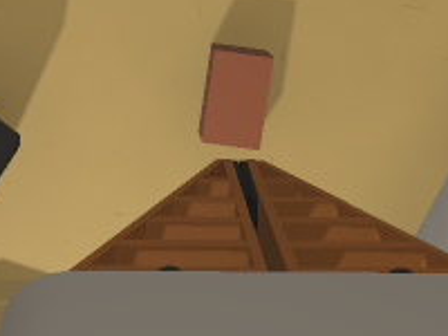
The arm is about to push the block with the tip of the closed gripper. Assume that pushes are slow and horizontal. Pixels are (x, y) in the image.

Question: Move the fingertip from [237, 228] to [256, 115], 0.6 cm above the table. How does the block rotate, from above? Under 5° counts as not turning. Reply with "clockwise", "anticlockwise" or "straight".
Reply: anticlockwise
